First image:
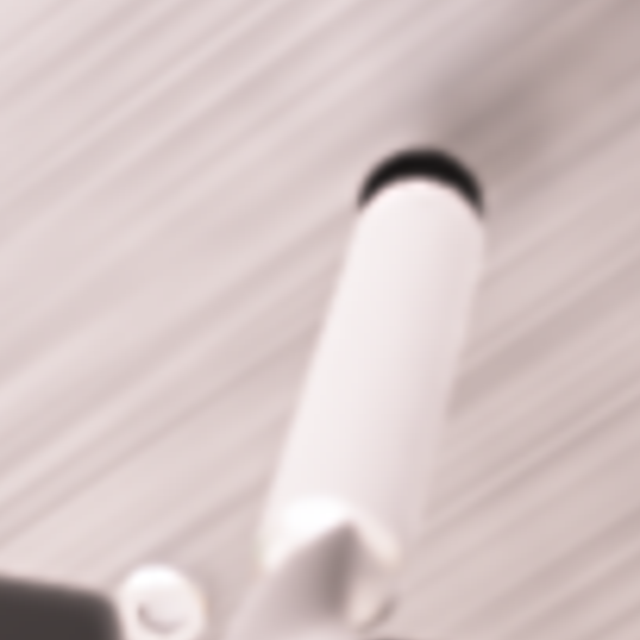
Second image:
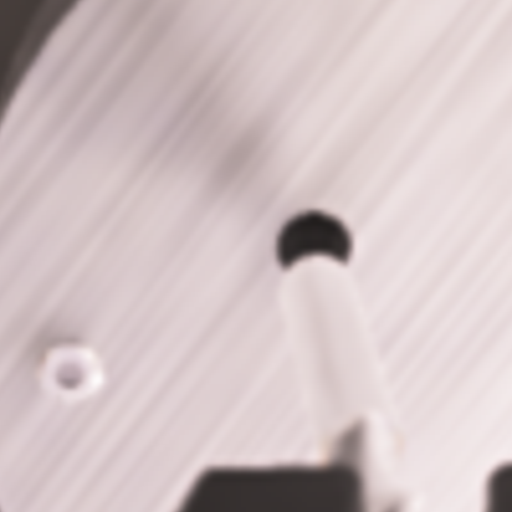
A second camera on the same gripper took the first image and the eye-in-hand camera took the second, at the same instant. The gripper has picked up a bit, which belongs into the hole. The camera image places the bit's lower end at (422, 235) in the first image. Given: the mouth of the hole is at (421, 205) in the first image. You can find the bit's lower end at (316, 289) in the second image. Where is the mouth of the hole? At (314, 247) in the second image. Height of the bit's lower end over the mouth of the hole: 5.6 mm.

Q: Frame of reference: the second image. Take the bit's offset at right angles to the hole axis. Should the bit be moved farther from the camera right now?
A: No
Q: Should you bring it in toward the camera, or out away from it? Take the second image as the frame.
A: In toward the camera
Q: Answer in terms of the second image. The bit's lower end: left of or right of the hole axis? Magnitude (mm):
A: 0 mm
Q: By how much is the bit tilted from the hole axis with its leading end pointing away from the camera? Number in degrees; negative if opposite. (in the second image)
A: 0
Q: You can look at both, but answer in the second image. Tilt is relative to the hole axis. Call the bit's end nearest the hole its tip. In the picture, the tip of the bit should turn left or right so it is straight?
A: right
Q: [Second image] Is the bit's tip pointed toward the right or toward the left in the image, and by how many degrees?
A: Toward the left, 3°
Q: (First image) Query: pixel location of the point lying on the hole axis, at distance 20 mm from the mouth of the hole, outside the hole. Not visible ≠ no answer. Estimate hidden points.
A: (388, 415)
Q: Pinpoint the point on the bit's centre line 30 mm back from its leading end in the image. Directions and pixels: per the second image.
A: (364, 461)
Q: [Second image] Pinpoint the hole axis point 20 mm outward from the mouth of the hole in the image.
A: (327, 350)
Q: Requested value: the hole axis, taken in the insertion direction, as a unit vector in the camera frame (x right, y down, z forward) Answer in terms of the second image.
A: [-0.12, -0.35, 0.93]
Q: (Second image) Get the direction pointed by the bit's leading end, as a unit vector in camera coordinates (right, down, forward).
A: [-0.17, -0.34, 0.92]
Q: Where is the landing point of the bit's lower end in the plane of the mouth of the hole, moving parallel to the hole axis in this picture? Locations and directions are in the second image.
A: (313, 262)
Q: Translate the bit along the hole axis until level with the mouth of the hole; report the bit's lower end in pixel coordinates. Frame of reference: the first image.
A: (429, 182)
